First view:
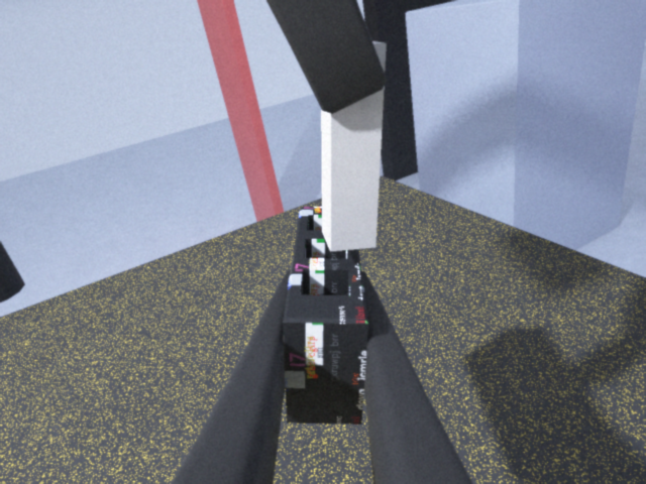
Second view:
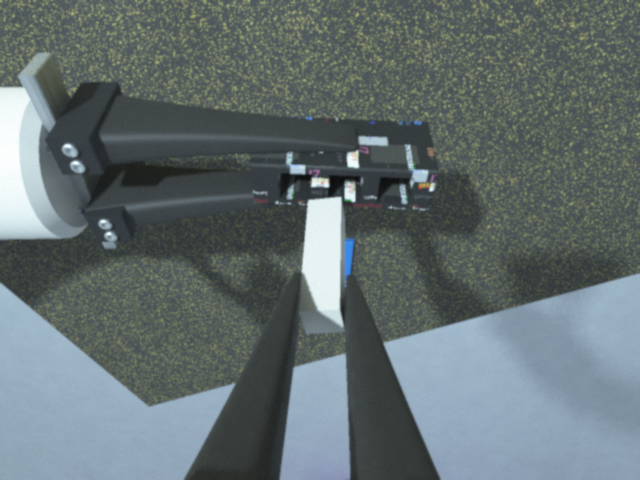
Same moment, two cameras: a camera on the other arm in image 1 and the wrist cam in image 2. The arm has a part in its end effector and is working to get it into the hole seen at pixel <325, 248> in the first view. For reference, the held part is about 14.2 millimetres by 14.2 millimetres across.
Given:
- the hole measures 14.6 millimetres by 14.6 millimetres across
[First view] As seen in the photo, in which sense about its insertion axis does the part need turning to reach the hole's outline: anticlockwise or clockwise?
clockwise

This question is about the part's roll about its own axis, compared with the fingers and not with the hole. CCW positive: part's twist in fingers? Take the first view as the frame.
+11°

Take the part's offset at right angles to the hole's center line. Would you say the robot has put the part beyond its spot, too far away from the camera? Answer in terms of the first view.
No

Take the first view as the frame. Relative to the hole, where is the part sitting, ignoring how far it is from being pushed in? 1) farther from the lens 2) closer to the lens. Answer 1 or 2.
2

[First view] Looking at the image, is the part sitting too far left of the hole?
No

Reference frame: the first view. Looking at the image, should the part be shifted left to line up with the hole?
Yes

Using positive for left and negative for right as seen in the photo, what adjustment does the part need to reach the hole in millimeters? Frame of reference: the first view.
+7.3 mm
